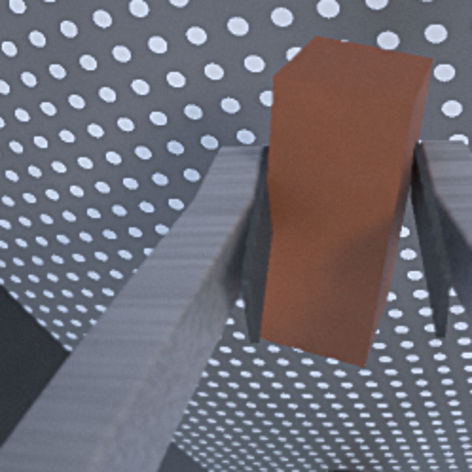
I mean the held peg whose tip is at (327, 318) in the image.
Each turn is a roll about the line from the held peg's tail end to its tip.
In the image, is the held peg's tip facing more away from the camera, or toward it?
away
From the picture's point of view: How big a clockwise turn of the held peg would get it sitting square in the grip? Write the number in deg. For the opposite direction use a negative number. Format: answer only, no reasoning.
-16.1
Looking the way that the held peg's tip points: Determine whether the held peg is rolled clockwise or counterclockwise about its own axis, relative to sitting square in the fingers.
clockwise
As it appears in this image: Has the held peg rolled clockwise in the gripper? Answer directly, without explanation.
yes
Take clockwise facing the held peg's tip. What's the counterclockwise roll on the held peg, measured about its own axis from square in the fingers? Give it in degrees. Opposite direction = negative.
16.1
